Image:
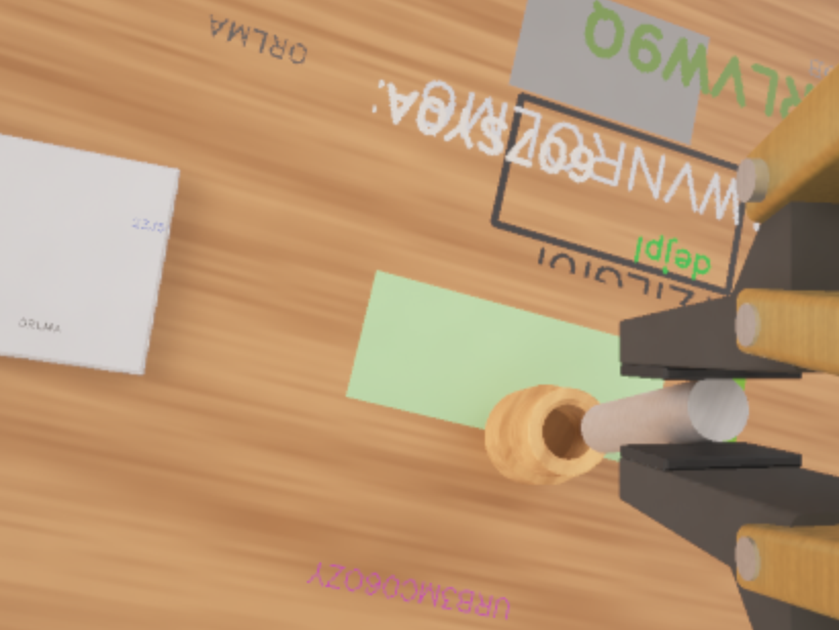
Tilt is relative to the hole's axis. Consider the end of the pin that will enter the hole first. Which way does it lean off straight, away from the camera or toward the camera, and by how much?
Away from the camera, 2°

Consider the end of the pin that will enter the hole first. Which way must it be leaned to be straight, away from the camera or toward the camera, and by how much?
Toward the camera, 2°
